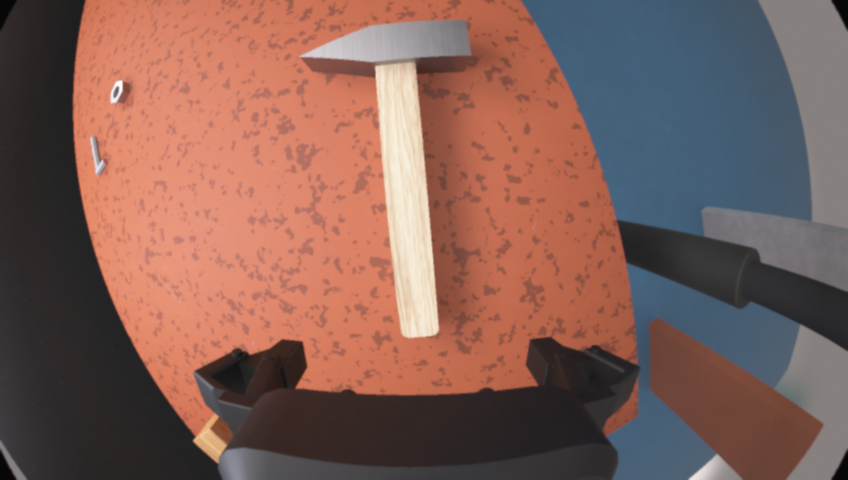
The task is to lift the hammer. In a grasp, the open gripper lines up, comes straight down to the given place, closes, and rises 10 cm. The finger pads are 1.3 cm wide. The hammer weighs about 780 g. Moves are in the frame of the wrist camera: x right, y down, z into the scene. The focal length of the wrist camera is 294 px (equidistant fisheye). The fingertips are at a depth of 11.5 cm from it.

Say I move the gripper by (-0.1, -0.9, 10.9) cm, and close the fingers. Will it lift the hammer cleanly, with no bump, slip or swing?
No.

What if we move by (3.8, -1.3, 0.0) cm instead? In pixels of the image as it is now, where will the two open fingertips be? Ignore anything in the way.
(391, 331) and (602, 317)

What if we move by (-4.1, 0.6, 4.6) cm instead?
(274, 329) and (430, 335)
